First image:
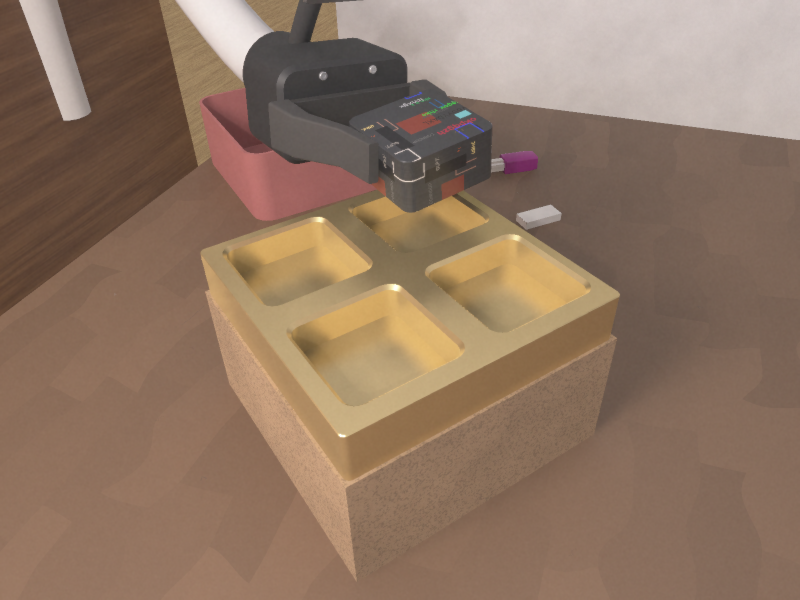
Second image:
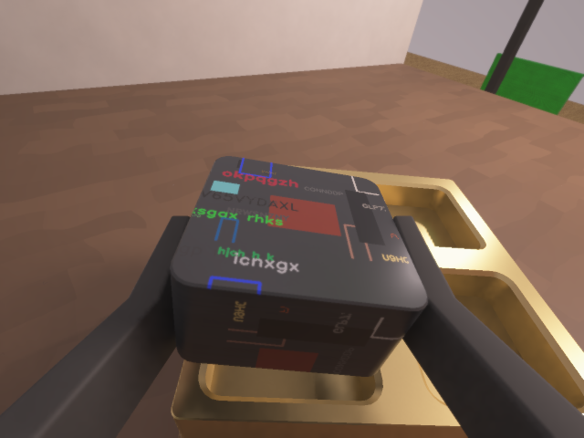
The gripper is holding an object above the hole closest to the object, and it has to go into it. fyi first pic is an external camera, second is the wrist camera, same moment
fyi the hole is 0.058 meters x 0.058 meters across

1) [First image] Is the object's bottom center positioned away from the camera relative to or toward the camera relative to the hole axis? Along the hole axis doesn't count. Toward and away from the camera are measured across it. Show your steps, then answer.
The first image: bottom at [422, 172], hole at [417, 212]
The second image: bottom at [283, 286], hole at [292, 315]
Let g be the gap along the axis, d the offset away from the first image's camera, and s the offset to the right in the first image
s ≈ 2.6 mm
In the first image it looks 21.9 mm out along the axis: 0.86 g + 0.52 d = 21.9
In the second image it looks 8.8 mm out along the axis: 0.54 g - 0.76 d + 0.36 s = 8.8
Solving: g = 22.2 mm, d = 5.4 mm
=> away

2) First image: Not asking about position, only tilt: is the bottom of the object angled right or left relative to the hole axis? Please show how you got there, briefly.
Bottom at [422, 172]
30 mm back along its center line: [419, 123]
If it were straight, that would be at [422, 121]
The difference has a component of 2.5 px left
At about 1.92 px/mm, that's 2.5 / 1.92 = 1.3 mm
Its rear end leans asin(1.3 / 30) = 2° that way, so its bottom points right
=> right

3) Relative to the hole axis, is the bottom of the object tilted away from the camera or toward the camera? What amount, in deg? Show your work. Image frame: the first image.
If it were straight, the object would be seen about 62° from end-on
It's seen about 57° from end-on
Its rear end leans 62 - 57 = 5° toward the camera, so its bottom points away from the camera
=> away, 5°

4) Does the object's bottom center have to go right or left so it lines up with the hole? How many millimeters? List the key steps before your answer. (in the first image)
Bottom at [422, 172], hole at [417, 212]
Gap along the axis ≈ 22.3 mm
Pushed straight in, it lands at [422, 207]
Its miss has a component of 4.5 px right
Scale that way ≈ 1.76 px/mm
Offset = 4.5 / 1.76 = 2.6 mm
=> left, 2.6 mm

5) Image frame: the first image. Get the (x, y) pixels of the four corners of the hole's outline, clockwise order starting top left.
[347, 206], [429, 178], [490, 218], [403, 253]

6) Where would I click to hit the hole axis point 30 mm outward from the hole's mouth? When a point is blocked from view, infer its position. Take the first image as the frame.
[417, 164]

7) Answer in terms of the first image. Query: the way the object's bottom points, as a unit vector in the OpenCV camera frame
[0.07, 0.72, 0.69]

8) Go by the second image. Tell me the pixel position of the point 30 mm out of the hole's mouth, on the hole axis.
[301, 264]

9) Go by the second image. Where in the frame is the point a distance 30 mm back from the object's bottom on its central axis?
[301, 215]

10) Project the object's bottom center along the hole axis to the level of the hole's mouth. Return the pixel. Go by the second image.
[278, 322]
